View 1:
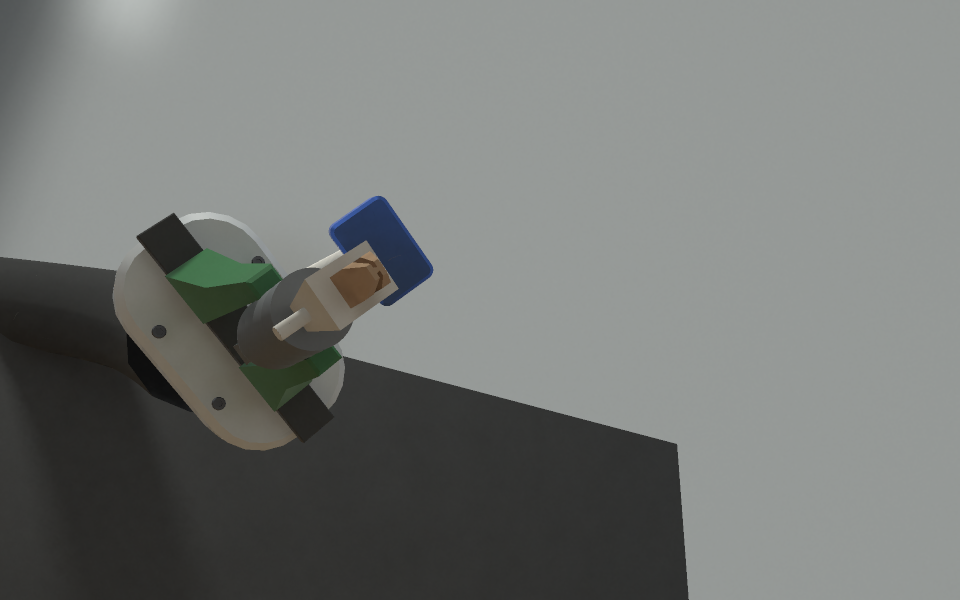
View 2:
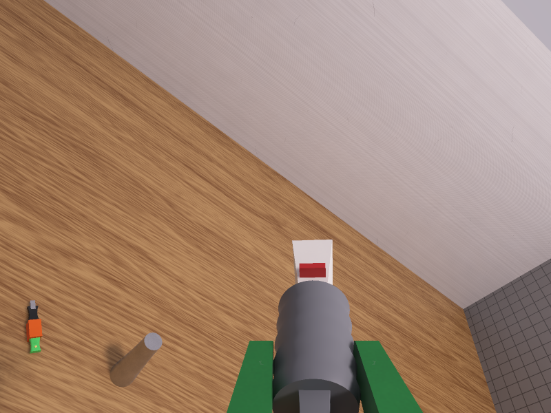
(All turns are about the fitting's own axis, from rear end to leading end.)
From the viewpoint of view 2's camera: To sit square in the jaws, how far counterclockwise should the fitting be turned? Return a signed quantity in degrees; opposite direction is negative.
-4
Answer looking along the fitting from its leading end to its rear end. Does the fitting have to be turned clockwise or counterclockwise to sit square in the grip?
Counterclockwise
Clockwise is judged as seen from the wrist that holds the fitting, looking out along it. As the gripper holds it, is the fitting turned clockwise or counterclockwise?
Counterclockwise
